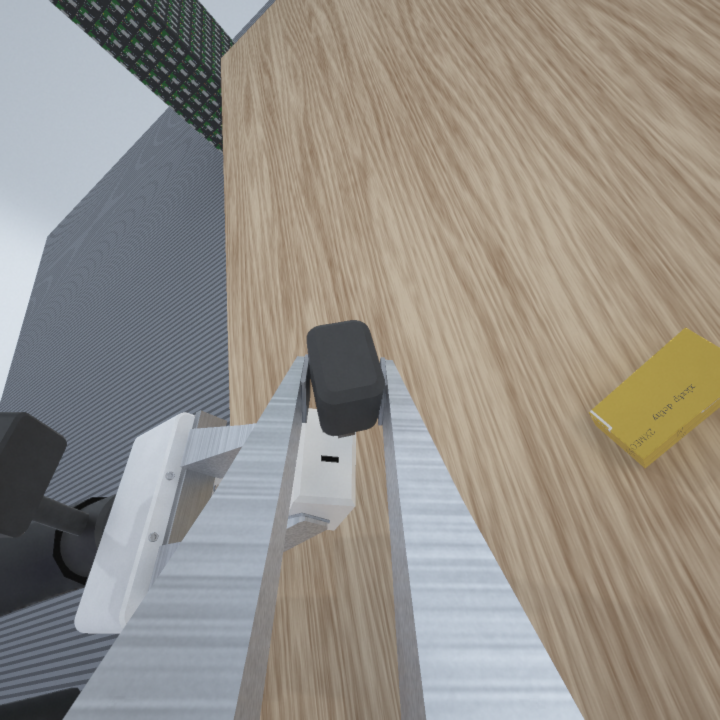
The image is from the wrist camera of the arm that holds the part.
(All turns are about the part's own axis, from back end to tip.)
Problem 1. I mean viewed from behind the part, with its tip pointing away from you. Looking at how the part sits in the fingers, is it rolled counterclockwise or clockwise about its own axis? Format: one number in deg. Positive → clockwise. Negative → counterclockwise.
-14
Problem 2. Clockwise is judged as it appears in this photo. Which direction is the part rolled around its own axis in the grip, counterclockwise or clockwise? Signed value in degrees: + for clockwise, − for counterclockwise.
-14
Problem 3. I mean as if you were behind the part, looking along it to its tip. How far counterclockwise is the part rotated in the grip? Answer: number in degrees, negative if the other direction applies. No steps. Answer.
14
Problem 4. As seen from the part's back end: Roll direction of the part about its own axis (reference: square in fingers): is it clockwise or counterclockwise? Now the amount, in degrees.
14° counterclockwise
